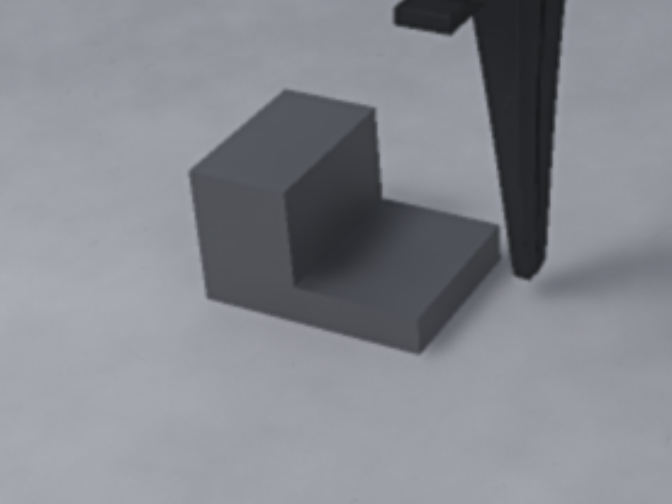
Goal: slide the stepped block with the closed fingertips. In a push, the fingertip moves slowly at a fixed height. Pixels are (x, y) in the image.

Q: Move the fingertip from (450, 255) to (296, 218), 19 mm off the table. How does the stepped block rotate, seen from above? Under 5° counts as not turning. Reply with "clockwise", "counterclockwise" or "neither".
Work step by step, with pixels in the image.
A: In the image, it goes mostly left.
The center of mass is at (319, 221).
The push's line passes through the center of mass.
Pushing left, through the center of mass, slides it with almost no turn.
Answer: neither
